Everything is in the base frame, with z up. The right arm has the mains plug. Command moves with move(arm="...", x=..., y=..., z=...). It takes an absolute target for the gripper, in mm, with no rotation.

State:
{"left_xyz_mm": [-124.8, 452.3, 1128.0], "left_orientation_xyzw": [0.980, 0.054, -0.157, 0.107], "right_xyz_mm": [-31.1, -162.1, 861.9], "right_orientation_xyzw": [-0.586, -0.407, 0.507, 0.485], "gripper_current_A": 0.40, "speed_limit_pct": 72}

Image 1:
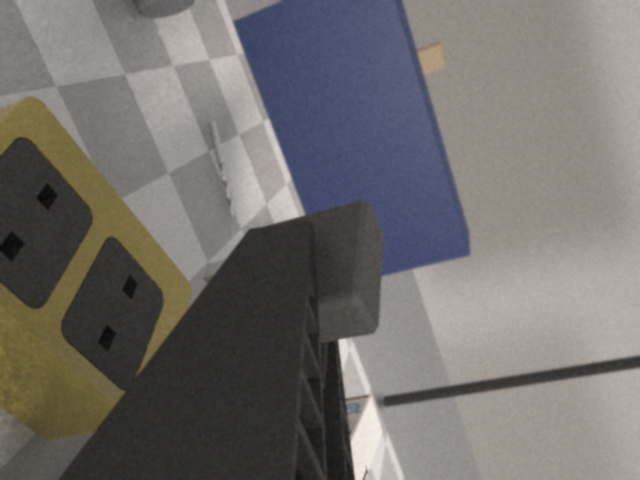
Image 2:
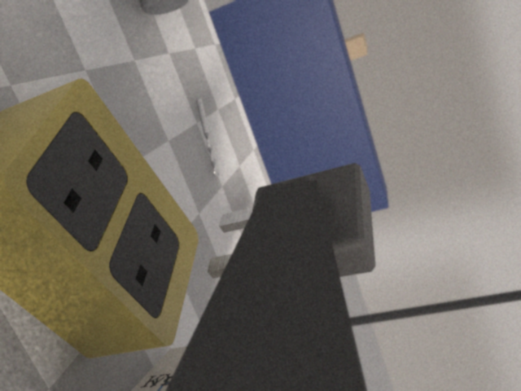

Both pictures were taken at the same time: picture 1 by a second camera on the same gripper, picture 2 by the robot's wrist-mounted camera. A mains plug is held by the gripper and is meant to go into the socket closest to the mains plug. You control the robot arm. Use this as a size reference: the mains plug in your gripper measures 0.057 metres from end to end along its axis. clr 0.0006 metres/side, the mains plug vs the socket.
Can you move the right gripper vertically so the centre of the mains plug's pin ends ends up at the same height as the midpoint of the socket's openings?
move(arm="right", x=-31.1, y=-162.1, z=830.0)

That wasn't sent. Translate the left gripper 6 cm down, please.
move(arm="left", x=-124.8, y=452.3, z=1068.0)
